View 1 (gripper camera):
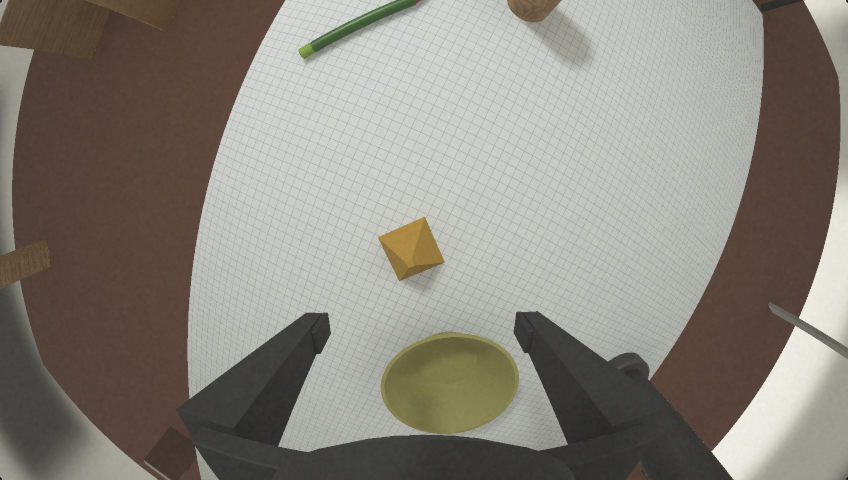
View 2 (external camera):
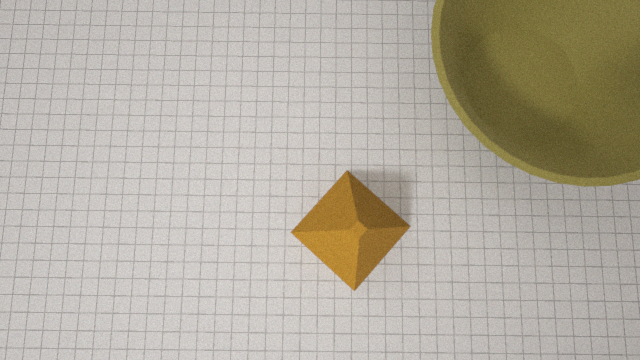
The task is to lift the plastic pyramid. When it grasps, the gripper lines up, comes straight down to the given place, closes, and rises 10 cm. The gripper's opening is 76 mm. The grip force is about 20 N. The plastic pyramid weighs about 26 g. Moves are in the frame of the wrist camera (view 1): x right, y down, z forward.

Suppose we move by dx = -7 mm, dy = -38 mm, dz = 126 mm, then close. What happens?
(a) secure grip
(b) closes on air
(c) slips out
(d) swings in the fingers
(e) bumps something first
c

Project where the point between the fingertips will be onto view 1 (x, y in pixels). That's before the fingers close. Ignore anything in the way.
(414, 235)
